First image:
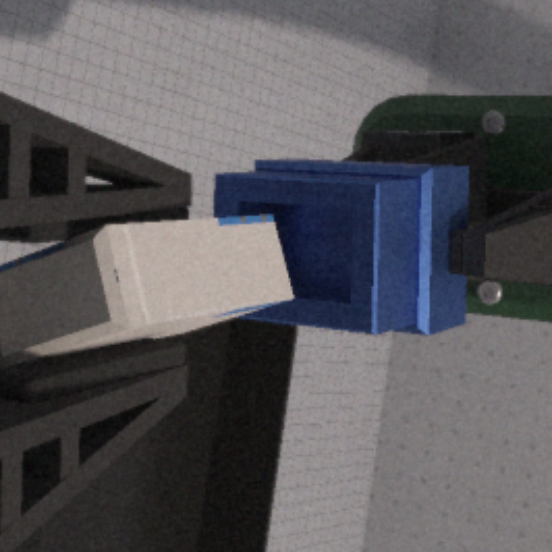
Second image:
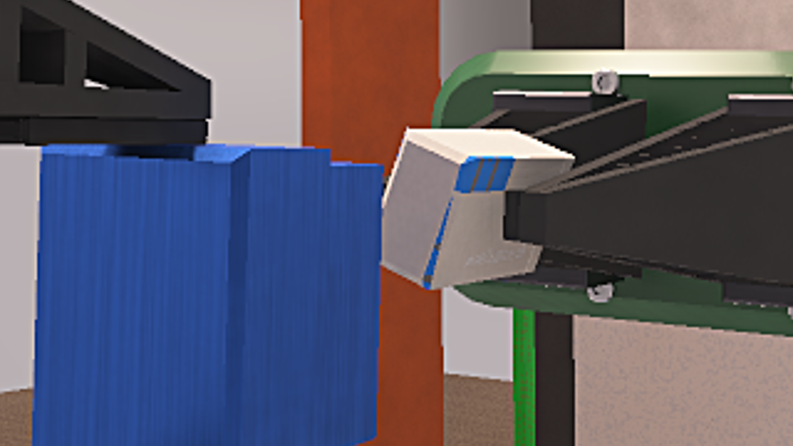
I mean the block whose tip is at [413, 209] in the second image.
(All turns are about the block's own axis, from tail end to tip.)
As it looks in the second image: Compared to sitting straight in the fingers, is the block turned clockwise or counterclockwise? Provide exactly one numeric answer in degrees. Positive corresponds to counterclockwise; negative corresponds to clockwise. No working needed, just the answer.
-19.7
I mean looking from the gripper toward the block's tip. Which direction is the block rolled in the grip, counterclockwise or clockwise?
counterclockwise
